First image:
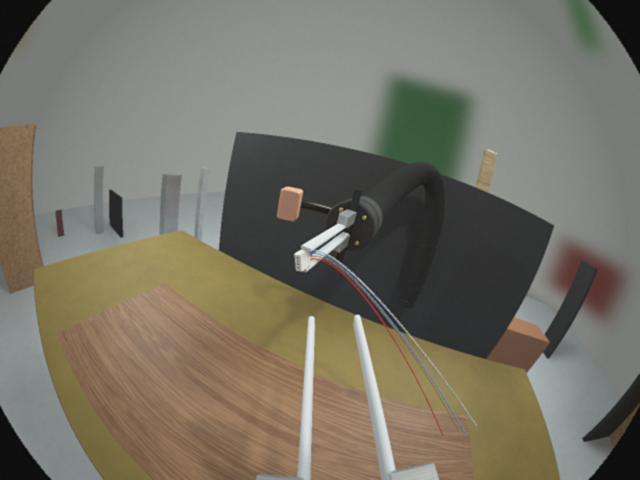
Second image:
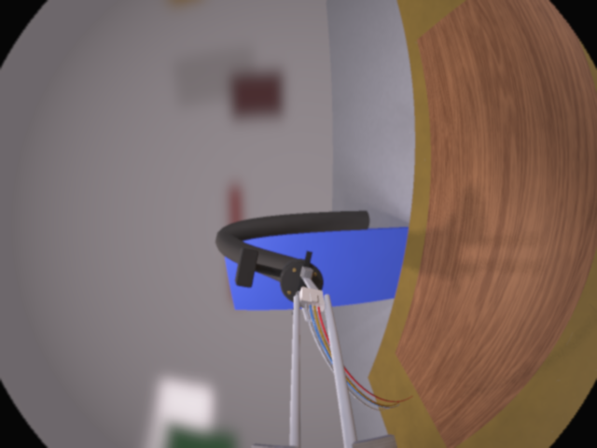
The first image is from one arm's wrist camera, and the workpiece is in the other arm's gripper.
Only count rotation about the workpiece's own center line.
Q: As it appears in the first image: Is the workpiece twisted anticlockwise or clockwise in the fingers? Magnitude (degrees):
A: 17° anticlockwise
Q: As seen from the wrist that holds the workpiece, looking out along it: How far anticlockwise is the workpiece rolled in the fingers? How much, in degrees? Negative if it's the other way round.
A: -17
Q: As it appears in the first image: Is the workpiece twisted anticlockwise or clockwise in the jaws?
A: anticlockwise
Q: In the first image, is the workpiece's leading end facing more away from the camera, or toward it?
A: toward
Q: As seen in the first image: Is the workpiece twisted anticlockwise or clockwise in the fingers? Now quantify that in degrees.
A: 17° anticlockwise
